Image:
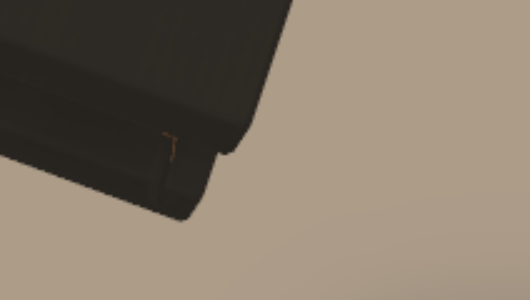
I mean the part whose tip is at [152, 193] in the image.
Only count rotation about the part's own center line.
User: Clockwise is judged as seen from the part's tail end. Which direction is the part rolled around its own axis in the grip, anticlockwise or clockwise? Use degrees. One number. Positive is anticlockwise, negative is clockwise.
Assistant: -10.4
